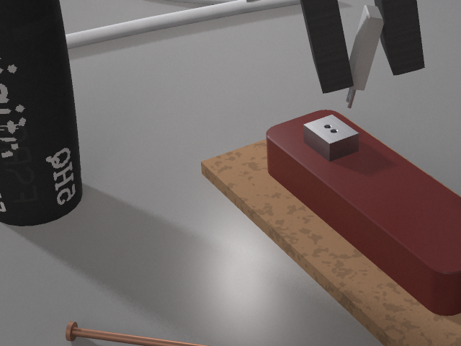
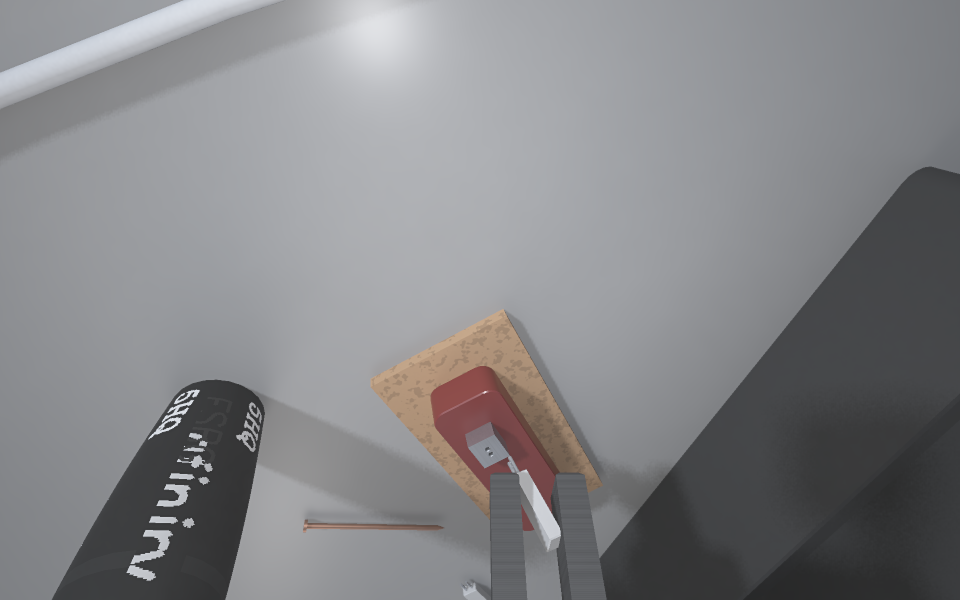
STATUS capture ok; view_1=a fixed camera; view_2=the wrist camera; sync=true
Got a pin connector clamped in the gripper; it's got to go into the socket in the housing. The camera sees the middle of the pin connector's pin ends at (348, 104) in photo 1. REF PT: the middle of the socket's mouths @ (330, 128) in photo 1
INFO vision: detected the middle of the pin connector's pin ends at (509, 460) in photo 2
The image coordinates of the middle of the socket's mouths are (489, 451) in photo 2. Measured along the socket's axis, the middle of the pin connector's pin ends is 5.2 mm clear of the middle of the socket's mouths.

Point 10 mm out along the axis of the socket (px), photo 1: (330, 90)
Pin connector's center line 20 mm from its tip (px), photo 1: (369, 28)
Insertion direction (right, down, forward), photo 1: [0.06, 0.84, 0.54]
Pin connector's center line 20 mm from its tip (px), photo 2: (546, 527)
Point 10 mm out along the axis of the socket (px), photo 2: (497, 481)
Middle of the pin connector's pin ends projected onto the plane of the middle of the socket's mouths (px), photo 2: (504, 445)
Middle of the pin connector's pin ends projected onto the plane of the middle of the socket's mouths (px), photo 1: (348, 123)

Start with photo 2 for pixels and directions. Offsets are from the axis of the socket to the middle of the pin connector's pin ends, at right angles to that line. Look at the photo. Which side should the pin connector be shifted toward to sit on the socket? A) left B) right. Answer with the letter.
A

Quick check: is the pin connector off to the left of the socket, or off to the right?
It's off to the right.

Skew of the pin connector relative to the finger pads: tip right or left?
Left

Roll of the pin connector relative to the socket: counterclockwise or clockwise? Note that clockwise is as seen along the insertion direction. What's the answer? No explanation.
Clockwise

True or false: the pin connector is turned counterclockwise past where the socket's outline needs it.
False

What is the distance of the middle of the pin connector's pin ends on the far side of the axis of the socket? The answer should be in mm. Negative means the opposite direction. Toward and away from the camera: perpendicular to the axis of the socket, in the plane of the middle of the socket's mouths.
-0.8

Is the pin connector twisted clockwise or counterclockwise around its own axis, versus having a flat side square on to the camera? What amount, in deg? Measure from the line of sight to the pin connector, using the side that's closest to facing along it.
Can't tell exactly from this view: probably between 37 degrees clockwise and 9 degrees clockwise. A closer look or another angle would help.

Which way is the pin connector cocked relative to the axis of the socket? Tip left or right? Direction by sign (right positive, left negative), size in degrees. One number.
-11

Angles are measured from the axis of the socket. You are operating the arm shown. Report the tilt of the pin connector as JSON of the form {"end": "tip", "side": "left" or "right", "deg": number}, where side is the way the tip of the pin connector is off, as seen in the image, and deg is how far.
{"end": "tip", "side": "left", "deg": 11}

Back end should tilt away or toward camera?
toward

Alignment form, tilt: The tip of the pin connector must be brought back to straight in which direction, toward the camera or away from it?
The tip must be brought back 8° away from the camera.
